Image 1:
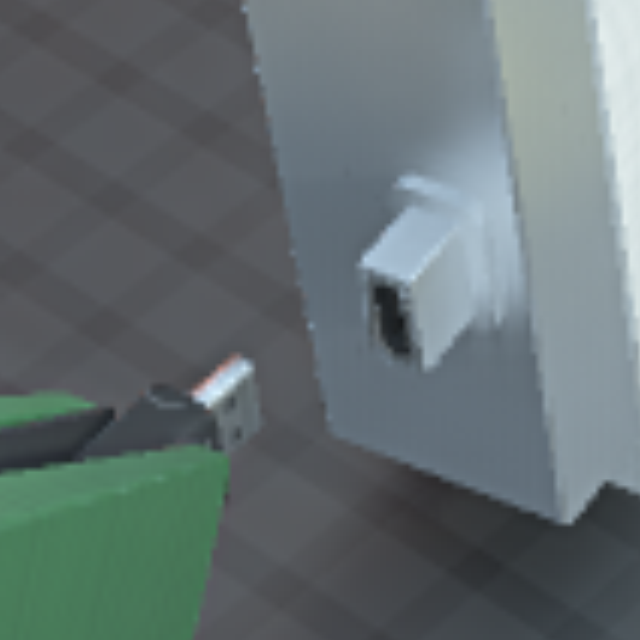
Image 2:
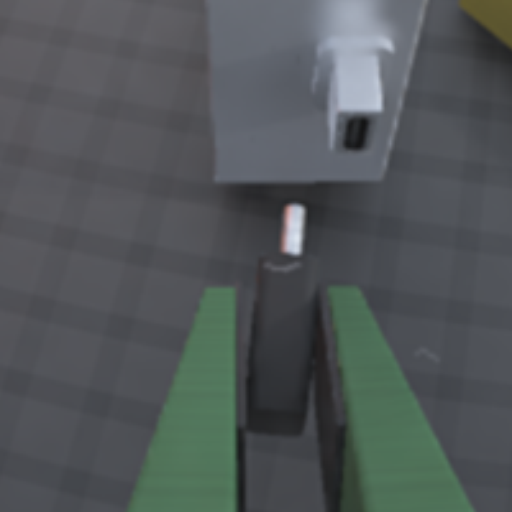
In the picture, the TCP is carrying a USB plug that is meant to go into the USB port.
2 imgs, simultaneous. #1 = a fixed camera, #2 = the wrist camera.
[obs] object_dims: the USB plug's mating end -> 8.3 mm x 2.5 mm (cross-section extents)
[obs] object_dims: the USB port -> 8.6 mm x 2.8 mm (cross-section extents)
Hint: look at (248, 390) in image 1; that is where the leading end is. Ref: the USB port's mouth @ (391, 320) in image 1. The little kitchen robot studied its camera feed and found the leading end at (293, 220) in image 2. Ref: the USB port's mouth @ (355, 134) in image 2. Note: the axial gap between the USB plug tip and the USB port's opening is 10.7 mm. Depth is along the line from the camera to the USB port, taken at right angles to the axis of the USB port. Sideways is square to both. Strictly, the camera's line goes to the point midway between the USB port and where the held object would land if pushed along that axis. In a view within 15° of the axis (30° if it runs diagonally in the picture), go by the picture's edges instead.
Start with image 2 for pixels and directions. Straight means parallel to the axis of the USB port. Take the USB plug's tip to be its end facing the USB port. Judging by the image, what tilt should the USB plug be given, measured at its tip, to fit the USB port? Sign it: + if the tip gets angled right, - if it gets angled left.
-6°
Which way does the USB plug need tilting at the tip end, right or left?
Left
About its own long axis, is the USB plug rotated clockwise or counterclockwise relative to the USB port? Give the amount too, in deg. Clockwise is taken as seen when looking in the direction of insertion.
0°
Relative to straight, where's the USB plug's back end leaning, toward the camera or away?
It's leaning toward the camera.
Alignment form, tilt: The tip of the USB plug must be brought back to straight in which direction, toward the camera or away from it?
The tip must be brought back 3° toward the camera.
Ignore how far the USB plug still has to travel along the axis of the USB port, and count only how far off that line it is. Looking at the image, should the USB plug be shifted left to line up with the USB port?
No
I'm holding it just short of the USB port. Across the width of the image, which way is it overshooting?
To the left.
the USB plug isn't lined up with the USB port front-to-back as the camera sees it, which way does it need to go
forward, toward the camera
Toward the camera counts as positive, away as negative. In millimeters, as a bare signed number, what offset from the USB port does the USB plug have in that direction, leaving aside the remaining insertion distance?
-2
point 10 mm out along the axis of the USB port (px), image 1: (326, 396)
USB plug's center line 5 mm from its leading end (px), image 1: (209, 425)
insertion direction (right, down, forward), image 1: [0.48, -0.63, 0.61]
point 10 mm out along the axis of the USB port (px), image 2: (360, 205)
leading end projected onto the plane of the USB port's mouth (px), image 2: (291, 143)
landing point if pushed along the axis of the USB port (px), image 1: (318, 310)
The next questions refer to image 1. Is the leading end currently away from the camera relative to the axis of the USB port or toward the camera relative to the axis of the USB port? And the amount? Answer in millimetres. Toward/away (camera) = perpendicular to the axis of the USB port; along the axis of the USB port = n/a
away, 6 mm
